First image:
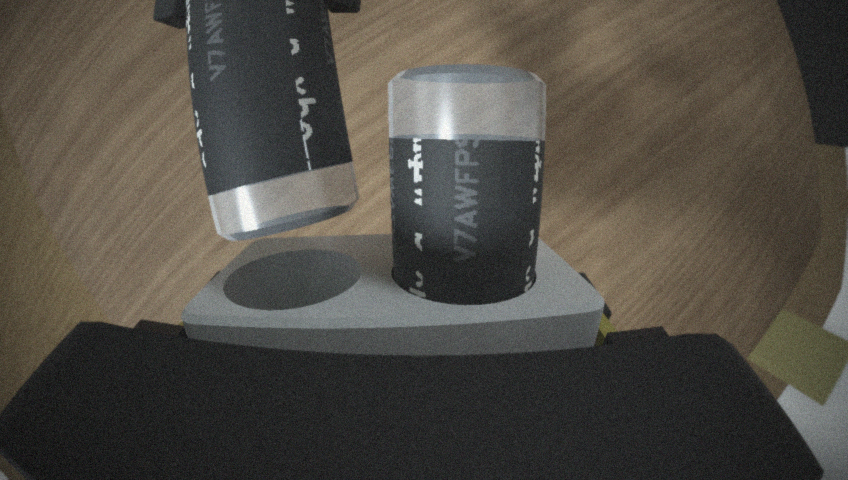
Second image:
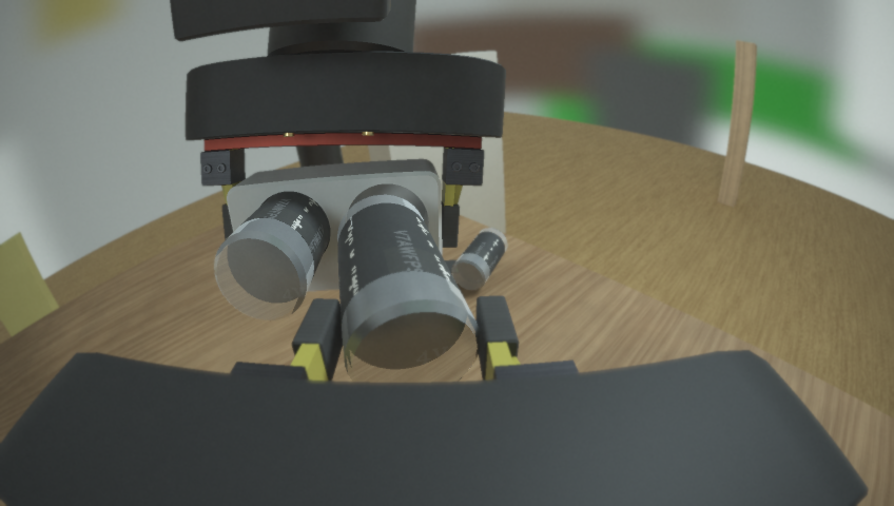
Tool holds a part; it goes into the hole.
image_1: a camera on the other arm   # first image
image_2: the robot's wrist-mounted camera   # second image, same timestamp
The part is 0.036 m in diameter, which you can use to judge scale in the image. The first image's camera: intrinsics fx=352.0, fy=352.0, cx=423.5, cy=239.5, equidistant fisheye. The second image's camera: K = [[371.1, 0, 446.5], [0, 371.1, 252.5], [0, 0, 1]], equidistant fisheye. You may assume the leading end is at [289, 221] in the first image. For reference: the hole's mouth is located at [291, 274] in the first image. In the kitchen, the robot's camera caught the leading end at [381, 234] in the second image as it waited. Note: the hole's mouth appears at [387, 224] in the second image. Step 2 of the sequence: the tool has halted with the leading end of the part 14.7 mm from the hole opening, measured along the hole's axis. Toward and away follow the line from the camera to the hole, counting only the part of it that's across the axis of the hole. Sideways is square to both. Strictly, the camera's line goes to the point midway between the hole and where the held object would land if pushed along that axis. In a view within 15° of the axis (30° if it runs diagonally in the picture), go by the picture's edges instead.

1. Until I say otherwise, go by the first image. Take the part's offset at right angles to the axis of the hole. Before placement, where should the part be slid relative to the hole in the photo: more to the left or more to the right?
It should be slid more to the left.
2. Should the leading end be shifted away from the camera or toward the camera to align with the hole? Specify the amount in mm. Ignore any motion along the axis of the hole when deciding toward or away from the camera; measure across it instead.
away, 2 mm
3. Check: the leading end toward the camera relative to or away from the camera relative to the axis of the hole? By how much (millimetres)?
toward, 2 mm
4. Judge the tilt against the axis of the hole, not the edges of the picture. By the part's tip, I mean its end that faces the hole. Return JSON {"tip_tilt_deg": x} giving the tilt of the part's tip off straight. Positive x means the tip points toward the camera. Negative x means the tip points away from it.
{"tip_tilt_deg": 7.9}
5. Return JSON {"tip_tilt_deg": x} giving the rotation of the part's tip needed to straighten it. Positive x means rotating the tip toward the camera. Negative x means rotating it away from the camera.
{"tip_tilt_deg": -7.9}
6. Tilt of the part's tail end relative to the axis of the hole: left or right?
left
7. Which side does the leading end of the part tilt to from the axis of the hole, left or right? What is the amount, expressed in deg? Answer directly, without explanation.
right, 6.6°
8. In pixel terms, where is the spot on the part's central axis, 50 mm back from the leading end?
[257, 27]
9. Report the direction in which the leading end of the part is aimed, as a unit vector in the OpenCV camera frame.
[0.17, 0.96, 0.24]
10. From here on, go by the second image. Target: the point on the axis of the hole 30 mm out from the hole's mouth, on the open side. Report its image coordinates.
[384, 252]
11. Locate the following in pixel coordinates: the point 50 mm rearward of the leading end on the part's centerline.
[401, 309]
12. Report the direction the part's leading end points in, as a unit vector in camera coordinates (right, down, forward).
[-0.27, -0.49, 0.83]
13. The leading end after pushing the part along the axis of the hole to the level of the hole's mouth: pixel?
[382, 221]
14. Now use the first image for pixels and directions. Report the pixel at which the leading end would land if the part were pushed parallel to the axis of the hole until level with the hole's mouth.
[297, 276]
